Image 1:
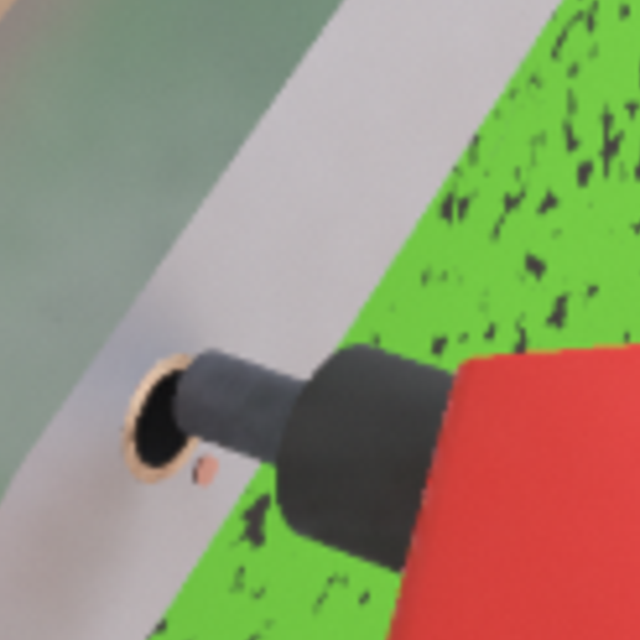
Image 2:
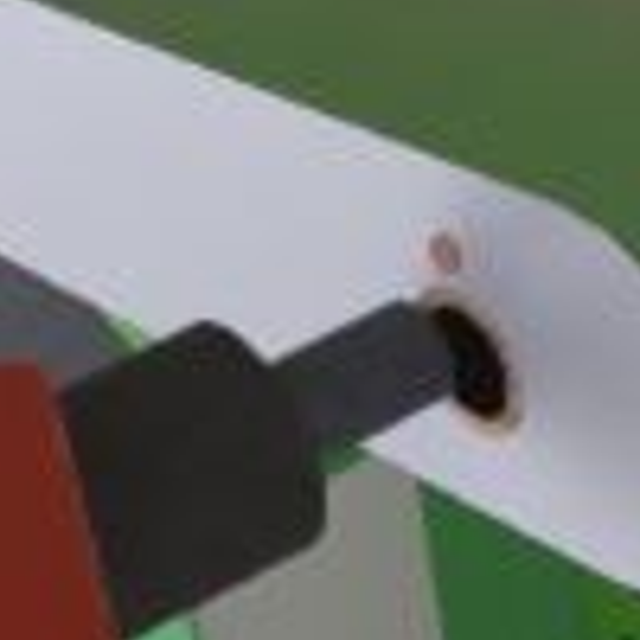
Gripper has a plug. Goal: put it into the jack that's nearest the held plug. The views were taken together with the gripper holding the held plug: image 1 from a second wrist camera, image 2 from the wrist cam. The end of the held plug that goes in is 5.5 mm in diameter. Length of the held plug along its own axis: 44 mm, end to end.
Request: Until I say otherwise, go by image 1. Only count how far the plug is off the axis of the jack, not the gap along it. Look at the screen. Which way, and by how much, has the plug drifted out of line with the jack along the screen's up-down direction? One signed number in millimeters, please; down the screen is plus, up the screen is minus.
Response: -2.3 mm
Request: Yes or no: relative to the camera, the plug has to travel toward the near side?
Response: Yes
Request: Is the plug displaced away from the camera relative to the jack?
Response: Yes
